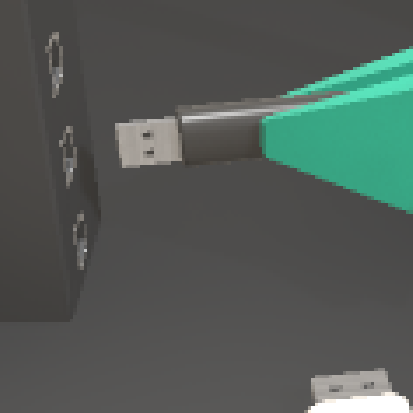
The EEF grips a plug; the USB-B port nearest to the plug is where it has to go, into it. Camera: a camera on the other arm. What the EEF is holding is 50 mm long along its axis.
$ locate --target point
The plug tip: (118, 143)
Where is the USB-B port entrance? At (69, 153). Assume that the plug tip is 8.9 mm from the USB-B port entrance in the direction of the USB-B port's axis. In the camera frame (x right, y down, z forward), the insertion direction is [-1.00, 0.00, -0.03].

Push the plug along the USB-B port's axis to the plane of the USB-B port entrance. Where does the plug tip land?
(73, 143)

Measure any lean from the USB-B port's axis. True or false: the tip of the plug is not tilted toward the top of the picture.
True

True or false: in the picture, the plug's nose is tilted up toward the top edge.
False

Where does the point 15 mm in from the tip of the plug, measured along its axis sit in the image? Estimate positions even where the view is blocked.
(193, 135)

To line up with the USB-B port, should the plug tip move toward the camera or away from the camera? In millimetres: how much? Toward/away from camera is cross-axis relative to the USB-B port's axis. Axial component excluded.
Unclear from this view: somewhere between 14.0 mm toward and 0.0 mm. I'd look again from closer, or from another side.

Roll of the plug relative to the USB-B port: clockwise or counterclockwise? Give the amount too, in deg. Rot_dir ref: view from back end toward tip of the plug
Hard to tell from this view: somewhere between 29° clockwise and 11° counterclockwise. A closer look or another angle would help.

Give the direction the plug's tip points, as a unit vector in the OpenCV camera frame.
[-0.97, 0.14, -0.21]
